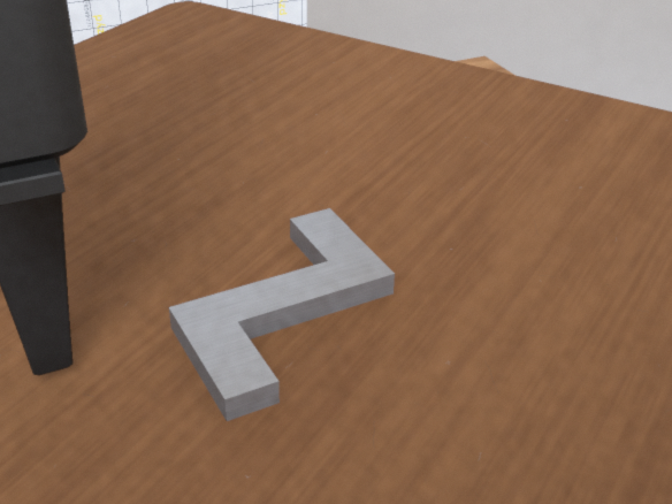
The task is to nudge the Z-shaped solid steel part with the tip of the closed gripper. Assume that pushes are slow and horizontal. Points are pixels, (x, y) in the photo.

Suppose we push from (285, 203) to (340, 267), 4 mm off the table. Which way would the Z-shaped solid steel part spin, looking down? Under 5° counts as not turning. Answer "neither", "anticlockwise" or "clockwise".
clockwise
